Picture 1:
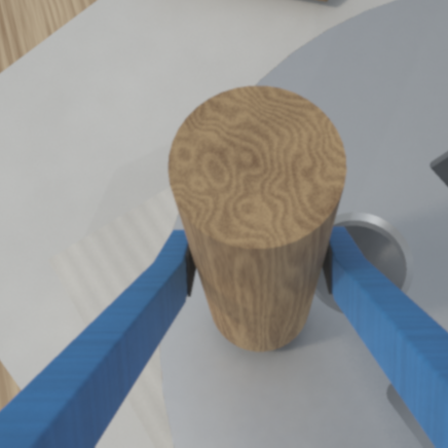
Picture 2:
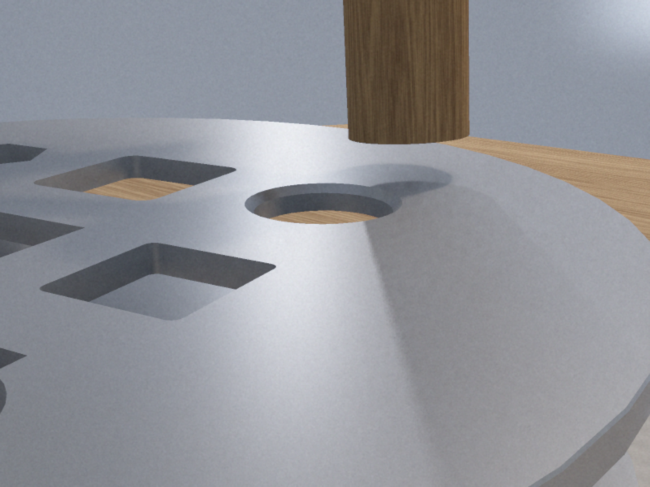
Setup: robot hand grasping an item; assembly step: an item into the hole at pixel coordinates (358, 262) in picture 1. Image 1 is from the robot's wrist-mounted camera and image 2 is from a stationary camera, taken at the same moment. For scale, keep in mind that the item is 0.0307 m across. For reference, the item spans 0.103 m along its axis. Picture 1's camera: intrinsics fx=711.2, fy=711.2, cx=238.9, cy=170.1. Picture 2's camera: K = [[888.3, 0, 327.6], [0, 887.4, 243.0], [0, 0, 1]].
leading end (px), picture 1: [259, 300]
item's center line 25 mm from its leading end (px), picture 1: [259, 279]
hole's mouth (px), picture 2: [323, 201]
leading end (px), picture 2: [408, 136]
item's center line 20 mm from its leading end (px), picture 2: [406, 56]
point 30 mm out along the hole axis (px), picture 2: [322, 68]
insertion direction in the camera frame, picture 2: [0.01, 0.95, 0.31]
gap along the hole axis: 9.6 mm
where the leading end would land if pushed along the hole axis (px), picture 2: [407, 172]
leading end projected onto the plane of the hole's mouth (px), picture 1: [260, 309]
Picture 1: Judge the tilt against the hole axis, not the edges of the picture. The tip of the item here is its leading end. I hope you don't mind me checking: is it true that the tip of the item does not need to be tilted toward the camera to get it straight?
No
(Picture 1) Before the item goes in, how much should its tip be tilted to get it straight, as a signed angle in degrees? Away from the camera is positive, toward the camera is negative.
-4°
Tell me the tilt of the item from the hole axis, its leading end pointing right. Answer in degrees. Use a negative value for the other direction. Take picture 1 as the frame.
-1
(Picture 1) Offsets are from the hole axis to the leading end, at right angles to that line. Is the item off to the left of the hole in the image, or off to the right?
It's off to the left.
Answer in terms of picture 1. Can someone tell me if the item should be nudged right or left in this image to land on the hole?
It should be nudged right.
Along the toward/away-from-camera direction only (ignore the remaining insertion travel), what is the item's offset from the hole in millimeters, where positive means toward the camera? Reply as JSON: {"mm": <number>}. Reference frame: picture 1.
{"mm": 21.4}
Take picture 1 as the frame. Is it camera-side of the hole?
Yes.
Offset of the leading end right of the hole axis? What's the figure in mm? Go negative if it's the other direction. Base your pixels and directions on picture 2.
20.4
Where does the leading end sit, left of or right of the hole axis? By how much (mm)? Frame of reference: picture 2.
right, 20.4 mm
